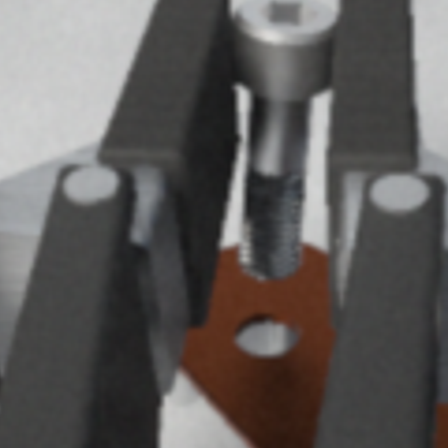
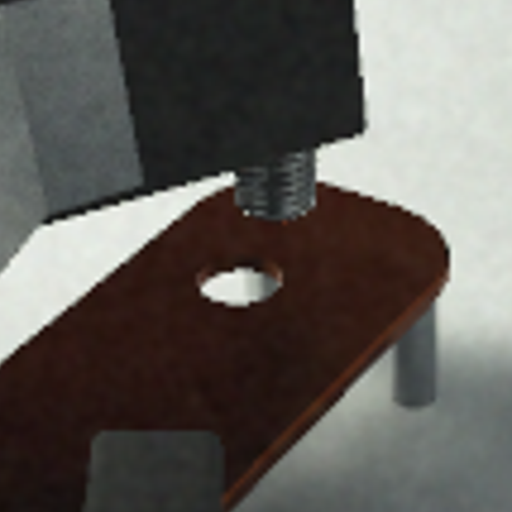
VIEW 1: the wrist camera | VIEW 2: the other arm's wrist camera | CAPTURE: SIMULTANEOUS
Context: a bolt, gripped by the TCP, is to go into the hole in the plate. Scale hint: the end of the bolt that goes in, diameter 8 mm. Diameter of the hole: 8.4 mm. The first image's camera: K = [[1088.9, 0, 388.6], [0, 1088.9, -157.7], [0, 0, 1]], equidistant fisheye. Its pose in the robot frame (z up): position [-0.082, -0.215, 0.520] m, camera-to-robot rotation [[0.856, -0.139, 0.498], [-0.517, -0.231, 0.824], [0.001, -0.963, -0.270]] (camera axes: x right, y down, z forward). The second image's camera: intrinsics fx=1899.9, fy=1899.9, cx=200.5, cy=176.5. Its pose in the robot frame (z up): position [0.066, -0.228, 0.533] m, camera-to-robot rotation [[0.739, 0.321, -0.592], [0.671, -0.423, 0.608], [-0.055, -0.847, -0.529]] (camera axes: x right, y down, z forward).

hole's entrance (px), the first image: [267, 333]
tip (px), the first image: [269, 263]
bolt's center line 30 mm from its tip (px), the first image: [284, 58]
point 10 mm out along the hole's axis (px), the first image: [262, 274]
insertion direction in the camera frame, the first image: [0.00, 0.96, 0.27]
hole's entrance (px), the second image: [240, 278]
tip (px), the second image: [275, 198]
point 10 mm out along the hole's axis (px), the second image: [235, 193]
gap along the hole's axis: 9 mm
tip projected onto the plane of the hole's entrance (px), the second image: [278, 272]
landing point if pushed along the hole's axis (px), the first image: [272, 314]

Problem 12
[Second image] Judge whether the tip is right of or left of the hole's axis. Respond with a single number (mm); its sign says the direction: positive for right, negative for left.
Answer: 4

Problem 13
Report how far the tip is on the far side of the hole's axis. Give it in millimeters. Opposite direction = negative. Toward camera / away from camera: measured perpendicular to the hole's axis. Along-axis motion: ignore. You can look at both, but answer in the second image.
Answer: 1

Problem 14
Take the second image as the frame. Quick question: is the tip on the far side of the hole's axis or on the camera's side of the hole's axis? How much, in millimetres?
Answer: far side, 1 mm
